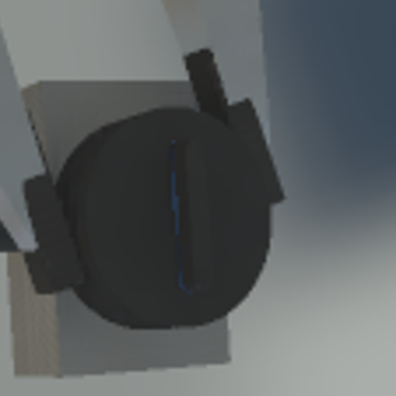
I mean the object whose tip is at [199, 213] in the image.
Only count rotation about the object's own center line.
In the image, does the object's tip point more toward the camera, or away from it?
Toward
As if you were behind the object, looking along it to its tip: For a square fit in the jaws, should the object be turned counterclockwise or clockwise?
Clockwise
